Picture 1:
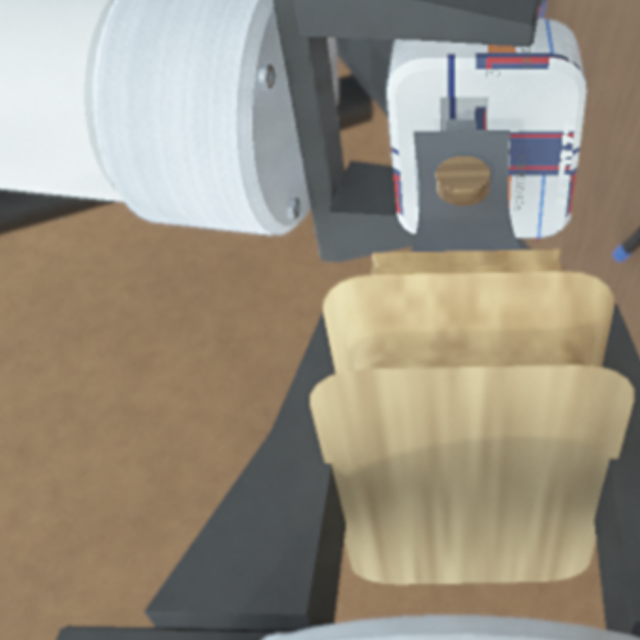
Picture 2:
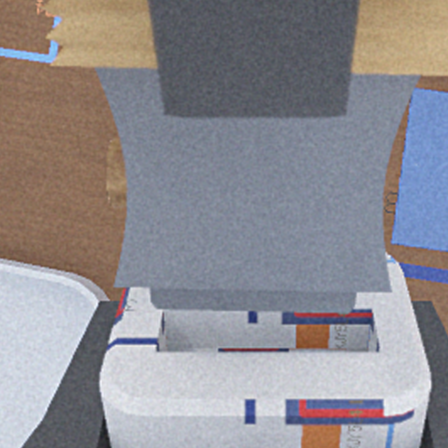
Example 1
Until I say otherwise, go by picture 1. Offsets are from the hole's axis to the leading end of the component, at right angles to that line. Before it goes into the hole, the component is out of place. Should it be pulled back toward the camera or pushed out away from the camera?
Pushed out
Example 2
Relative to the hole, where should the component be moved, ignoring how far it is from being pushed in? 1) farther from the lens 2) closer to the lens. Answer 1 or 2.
1
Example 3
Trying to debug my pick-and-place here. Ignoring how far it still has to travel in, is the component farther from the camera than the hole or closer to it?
Closer
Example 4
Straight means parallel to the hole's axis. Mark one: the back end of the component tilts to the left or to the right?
right
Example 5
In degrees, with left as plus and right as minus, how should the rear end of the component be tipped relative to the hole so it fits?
+1.5°
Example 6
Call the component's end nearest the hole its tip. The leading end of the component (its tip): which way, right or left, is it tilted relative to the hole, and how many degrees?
Left, 1.5°
